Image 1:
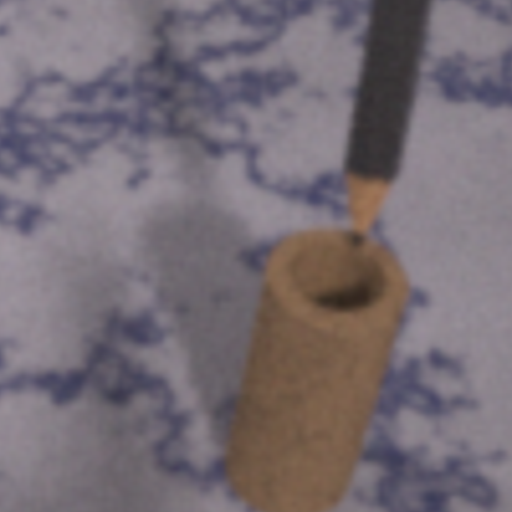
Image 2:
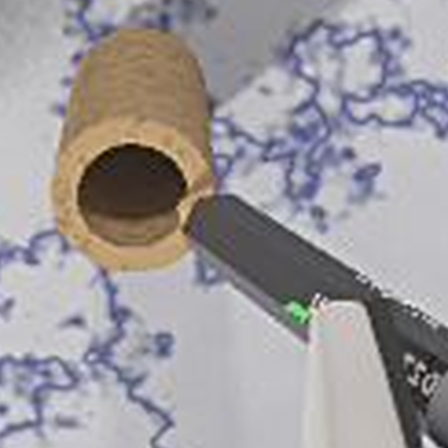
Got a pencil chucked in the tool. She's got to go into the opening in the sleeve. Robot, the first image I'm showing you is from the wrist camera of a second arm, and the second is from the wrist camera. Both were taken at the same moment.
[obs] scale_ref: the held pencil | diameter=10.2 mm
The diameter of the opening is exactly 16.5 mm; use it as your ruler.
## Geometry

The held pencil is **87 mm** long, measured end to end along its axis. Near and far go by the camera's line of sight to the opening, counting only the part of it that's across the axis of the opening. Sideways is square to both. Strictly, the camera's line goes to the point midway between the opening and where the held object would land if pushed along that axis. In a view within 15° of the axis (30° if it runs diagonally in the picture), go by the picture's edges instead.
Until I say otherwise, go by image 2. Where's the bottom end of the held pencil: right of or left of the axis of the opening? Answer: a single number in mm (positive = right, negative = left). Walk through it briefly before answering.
Leading end at x=180, y=201, opening at x=132, y=196
Gap along the axis ≈ 1.0 mm
Pushed straight in, it lands at x=180, y=199
Its miss has a component of 47.4 px right
Scale that way ≈ 6.85 px/mm
Offset = 47.4 / 6.85 = 6.9 mm
Answer: 6.9
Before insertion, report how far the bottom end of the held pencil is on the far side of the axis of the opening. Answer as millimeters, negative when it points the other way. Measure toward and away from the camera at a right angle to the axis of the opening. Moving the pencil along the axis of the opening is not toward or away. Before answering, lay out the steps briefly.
Image 2: leading end at x=180, y=201, opening at x=132, y=196
Image 1: leading end at x=355, y=247, opening at x=338, y=276
Let g be the gap along the axis, d the offset away from image 2's camera, and s the offset to the right in image 2
s ≈ 6.9 mm
In image 2 it looks 0.3 mm out along the axis: 0.37 g + 0.93 d - 0.04 s = 0.3
In image 1 it looks 5.3 mm out along the axis: 0.73 g - 0.15 d + 0.67 s = 5.3
Solving: g = 1.0 mm, d = 0.2 mm
Answer: 0.2
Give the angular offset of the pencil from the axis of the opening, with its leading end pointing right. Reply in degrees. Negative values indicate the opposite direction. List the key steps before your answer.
Leading end at x=180, y=201
50 mm back along its center line: x=335, y=310
If it were straight, that would be at x=185, y=368
The difference has a component of 149.7 px right
At about 8.92 px/mm, that's 149.7 / 8.92 = 16.8 mm
Its tail end leans asin(16.8 / 50) = 20° that way, so its leading end points left
Answer: -20
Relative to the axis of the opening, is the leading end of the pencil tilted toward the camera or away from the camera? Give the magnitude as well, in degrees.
away, 7°
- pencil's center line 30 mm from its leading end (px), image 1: x=388, y=78
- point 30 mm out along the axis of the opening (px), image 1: x=371, y=136
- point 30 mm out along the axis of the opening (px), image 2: x=127, y=284
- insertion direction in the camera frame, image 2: [-0.01, -0.31, 0.95]
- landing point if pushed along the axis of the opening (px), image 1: x=354, y=252
